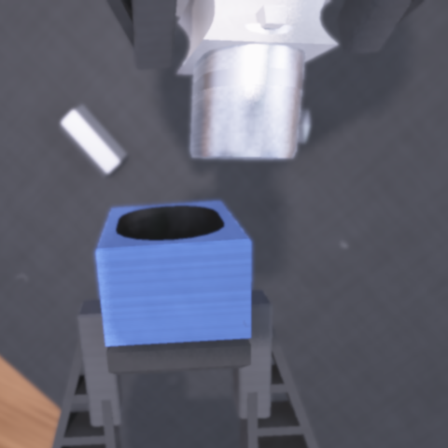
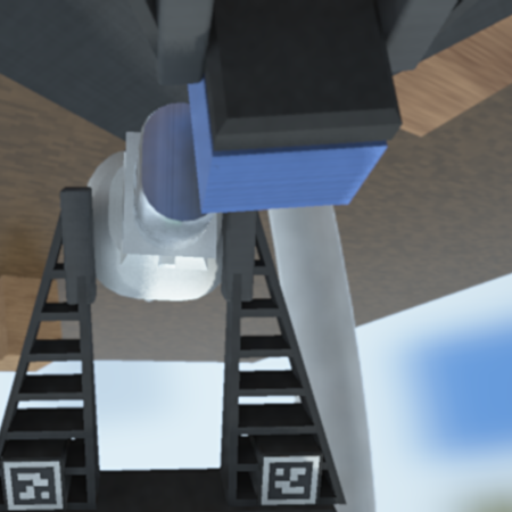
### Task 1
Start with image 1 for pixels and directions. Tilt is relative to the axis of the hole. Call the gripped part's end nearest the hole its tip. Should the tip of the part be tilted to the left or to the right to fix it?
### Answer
The tip should be tilted to the right.

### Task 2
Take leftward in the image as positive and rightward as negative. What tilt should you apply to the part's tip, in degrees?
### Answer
-4°

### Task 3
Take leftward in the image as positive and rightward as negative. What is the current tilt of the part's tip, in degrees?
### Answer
4°

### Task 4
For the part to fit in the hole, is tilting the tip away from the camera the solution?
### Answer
Yes

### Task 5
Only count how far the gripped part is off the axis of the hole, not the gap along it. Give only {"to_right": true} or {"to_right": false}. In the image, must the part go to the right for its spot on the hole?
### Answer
{"to_right": false}

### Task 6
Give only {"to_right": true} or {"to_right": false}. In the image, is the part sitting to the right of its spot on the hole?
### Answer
{"to_right": true}

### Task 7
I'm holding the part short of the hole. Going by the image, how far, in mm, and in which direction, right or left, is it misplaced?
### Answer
15 mm, right
